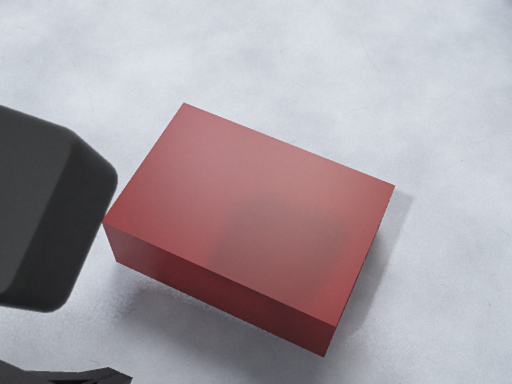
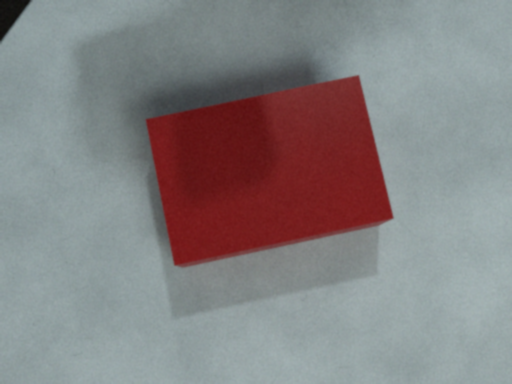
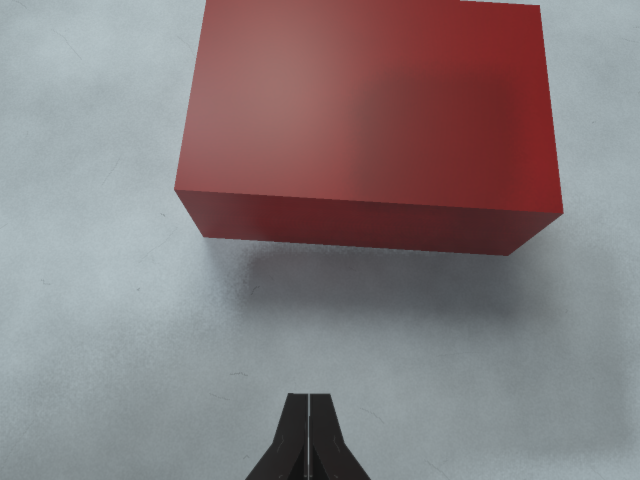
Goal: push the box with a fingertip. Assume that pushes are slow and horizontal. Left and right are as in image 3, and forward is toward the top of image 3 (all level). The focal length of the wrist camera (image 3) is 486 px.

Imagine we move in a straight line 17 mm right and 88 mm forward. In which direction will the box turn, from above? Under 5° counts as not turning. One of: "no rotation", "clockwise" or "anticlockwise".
no rotation
